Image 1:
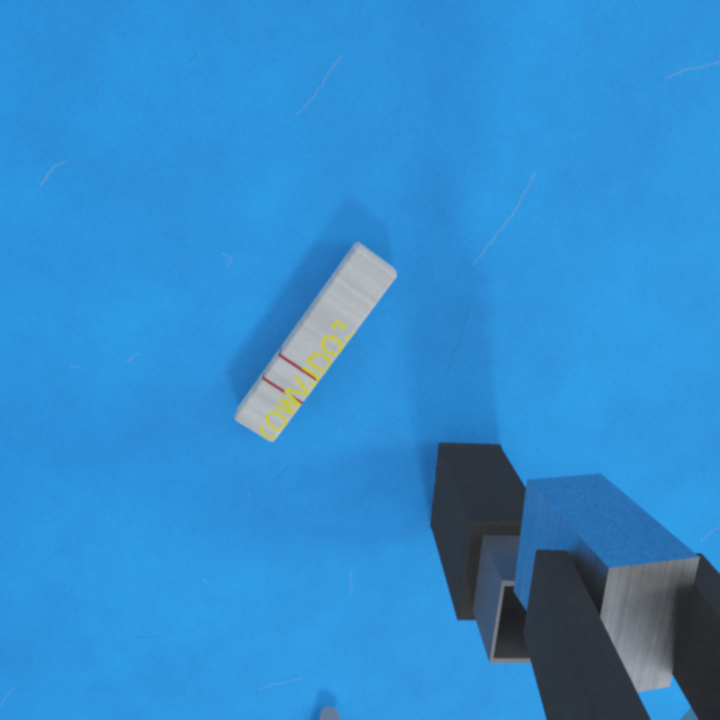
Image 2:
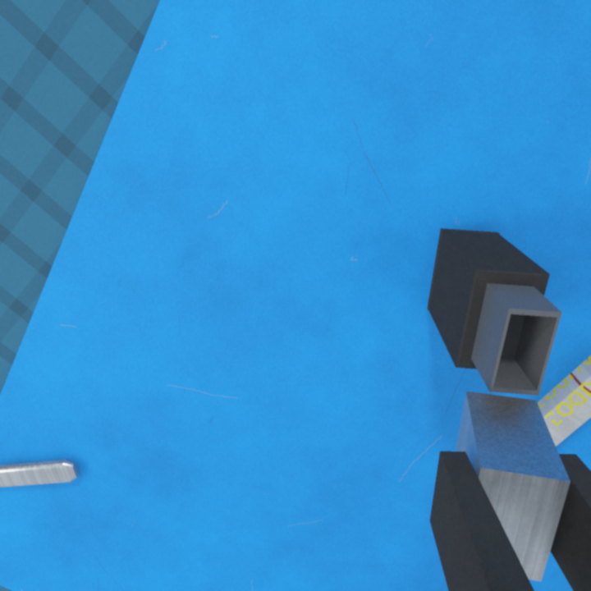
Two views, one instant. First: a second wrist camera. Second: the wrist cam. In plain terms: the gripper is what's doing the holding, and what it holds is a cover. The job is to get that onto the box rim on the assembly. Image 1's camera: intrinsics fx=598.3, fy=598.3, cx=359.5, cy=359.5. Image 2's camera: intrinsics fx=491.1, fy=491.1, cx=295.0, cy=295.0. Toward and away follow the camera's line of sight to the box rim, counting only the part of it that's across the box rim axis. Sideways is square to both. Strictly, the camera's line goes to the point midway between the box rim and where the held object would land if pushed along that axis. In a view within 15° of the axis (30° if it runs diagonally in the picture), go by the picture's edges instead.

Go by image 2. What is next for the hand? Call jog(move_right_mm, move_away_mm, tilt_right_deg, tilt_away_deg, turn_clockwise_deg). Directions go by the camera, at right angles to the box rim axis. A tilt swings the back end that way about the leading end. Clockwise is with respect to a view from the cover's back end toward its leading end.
jog(19.1, -19.5, 7, 5, 2)
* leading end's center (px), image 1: (555, 532)
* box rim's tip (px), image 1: (521, 623)
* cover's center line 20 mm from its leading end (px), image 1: (605, 590)
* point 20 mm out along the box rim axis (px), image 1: (550, 690)
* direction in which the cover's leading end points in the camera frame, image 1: [-0.20, -0.31, 0.93]
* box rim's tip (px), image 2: (524, 353)
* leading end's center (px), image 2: (491, 439)
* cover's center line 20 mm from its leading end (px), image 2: (503, 490)
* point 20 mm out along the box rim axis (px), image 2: (556, 395)
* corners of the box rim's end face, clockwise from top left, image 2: (508, 308), (562, 312), (538, 395), (489, 391)
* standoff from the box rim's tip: 1.5 mm
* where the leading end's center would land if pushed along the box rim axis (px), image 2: (489, 436)
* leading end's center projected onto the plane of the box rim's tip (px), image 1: (553, 528)

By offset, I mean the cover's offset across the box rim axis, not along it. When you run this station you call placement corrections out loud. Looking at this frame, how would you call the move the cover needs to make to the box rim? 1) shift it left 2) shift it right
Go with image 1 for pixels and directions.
1
